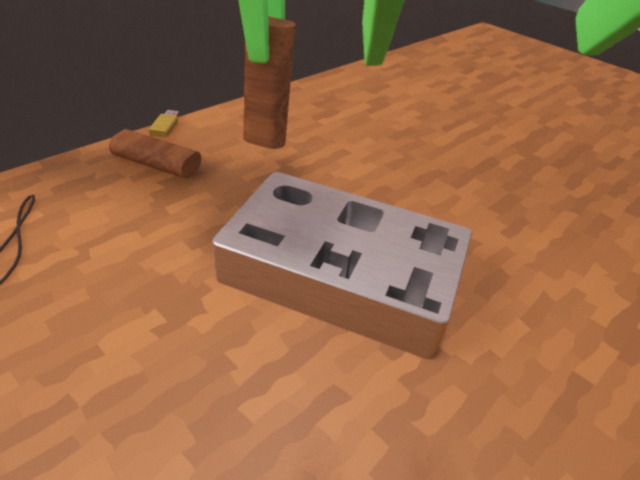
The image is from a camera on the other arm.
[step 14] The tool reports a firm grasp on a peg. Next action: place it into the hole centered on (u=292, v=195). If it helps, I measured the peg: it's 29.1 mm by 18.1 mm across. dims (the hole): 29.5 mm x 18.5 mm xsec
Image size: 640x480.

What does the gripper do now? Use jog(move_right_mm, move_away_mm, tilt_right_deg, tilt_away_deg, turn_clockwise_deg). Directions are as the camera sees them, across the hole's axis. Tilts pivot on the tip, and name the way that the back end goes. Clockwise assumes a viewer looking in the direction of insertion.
jog(20.2, -9.1, -3, -3, 3)
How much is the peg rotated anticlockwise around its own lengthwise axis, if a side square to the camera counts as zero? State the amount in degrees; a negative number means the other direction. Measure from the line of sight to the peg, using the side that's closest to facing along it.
-23
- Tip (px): [264, 140]
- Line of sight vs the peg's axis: 63°
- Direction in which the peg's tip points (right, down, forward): [-0.11, 0.78, 0.62]
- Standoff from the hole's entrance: 37.7 mm
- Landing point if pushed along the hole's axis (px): [264, 186]
